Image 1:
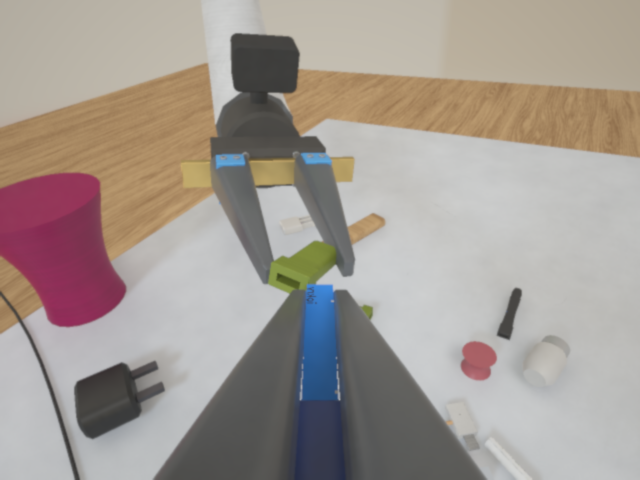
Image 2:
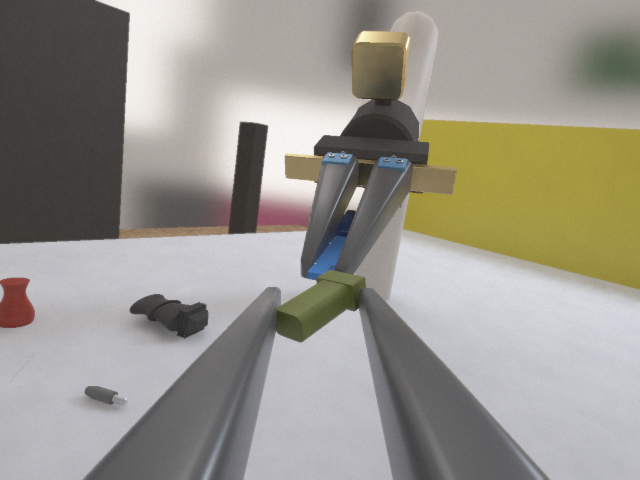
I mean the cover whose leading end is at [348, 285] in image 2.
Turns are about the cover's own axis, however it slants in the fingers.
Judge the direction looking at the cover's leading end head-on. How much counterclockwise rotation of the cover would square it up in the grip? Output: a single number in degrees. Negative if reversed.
10
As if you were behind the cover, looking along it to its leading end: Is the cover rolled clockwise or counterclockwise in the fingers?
Counterclockwise
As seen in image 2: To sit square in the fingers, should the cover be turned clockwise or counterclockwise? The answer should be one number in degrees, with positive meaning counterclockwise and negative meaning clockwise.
-10
